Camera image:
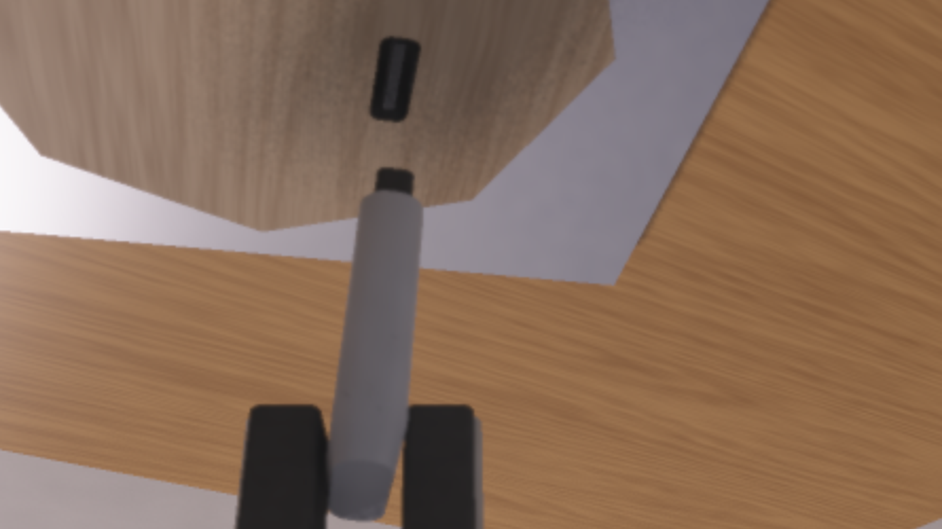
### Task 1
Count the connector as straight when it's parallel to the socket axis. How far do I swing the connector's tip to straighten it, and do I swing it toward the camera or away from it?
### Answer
2°, toward the camera
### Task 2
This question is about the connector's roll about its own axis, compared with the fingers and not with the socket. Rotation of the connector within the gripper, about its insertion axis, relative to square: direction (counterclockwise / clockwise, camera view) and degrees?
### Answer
clockwise, 8°
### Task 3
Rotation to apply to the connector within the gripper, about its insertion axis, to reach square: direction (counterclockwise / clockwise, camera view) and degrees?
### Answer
counterclockwise, 8°
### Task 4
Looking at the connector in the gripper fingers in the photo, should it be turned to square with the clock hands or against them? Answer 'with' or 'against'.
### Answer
against
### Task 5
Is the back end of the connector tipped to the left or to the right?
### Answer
left
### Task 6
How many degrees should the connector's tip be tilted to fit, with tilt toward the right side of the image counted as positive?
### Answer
-4°
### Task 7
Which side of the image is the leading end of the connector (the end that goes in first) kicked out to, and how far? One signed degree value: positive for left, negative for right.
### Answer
-4°
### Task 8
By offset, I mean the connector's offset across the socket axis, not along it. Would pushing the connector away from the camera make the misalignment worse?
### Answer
Yes
